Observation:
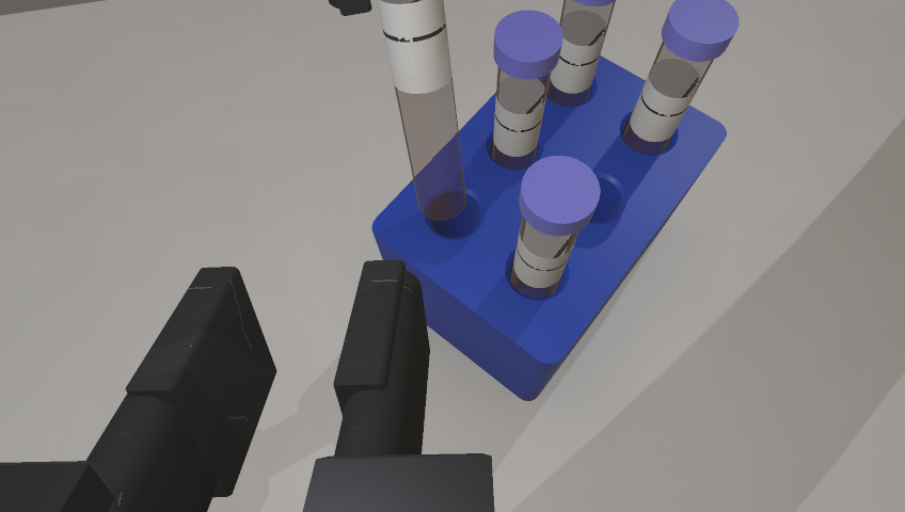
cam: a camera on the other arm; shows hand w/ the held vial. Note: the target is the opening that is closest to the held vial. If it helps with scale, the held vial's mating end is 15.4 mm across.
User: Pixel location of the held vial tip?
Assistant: (443, 205)

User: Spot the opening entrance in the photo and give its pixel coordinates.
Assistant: (454, 212)

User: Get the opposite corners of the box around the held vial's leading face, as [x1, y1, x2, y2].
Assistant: [421, 191, 464, 220]

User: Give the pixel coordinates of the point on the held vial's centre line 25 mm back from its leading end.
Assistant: (432, 142)

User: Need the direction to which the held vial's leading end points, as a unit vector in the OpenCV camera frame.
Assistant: [0.10, 0.67, 0.74]

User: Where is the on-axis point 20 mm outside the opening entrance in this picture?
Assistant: (452, 181)

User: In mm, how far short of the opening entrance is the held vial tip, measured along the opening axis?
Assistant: 7.6 mm

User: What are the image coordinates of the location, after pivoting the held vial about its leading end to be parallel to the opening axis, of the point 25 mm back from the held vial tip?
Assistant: (439, 162)

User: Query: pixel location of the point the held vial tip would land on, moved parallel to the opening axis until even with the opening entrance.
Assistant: (444, 216)

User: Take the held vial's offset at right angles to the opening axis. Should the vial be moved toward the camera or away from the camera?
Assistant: away from the camera

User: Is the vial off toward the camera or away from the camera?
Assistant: toward the camera

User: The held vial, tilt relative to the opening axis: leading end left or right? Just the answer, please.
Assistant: Right

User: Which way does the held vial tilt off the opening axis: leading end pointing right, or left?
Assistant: Right

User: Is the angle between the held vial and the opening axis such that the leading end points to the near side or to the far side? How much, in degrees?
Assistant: 19° to the near side

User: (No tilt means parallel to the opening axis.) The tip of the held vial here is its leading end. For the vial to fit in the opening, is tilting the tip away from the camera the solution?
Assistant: Yes
